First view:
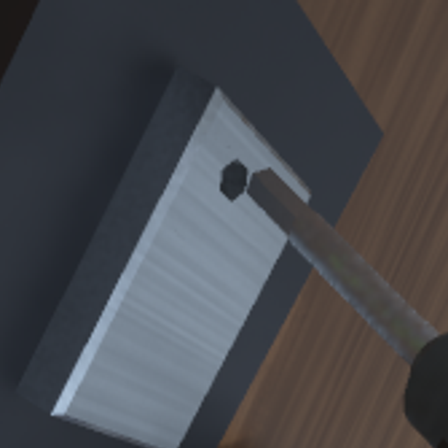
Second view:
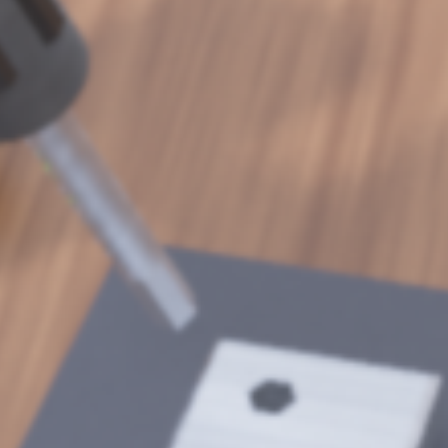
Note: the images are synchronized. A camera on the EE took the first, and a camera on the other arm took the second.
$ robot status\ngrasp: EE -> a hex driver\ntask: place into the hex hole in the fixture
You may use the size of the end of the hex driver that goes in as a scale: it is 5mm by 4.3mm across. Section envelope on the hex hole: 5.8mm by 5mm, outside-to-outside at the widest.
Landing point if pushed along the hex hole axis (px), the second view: [189, 386]
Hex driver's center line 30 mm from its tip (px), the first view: [403, 328]
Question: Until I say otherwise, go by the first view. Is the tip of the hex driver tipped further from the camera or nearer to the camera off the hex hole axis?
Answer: Further
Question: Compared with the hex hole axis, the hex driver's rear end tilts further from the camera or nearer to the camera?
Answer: Nearer
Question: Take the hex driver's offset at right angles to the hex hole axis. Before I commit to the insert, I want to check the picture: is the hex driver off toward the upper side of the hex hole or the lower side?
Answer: It's off toward the upper side in the picture.
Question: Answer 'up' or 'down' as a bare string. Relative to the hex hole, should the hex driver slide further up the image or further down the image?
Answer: down
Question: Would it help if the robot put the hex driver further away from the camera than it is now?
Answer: Yes
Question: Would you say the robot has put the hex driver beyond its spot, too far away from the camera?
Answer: No
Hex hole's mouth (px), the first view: [234, 180]
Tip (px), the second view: [175, 311]
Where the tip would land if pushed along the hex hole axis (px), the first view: [191, 145]
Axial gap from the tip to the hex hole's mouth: 11.6 mm
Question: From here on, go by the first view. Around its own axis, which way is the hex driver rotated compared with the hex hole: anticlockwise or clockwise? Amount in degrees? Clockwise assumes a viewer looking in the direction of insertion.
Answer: Clockwise, 6 degrees
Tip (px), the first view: [262, 185]
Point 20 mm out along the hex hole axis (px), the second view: [253, 263]
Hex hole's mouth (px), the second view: [272, 396]
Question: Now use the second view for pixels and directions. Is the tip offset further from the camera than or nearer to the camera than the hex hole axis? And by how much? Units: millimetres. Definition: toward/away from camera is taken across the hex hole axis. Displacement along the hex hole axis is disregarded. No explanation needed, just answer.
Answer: Further, 3.4 mm
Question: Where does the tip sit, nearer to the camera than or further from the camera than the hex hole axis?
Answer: Further
